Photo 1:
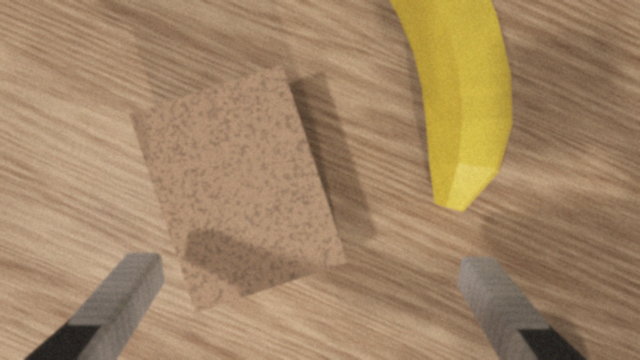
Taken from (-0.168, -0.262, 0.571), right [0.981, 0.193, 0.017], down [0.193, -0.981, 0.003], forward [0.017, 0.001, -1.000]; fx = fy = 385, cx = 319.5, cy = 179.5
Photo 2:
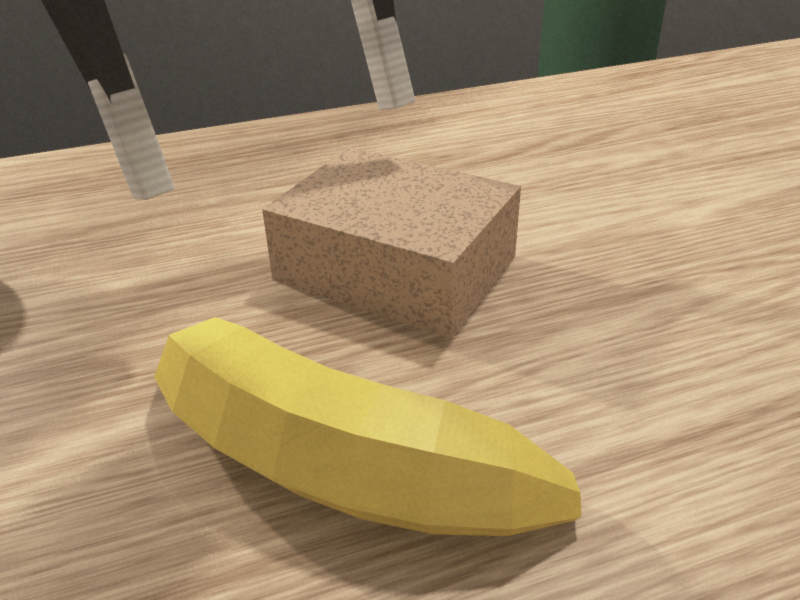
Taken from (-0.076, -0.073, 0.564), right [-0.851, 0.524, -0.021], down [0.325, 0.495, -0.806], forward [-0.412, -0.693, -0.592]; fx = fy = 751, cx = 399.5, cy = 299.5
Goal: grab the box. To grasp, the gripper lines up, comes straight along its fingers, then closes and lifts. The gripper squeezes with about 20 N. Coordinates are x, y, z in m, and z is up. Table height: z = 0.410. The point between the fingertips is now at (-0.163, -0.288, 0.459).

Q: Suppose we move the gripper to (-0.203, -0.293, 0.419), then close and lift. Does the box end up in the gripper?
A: No

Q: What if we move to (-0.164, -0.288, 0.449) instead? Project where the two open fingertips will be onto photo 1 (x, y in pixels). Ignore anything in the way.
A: (175, 257) and (444, 260)

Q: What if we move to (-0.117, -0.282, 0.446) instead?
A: (324, 267) and (584, 270)
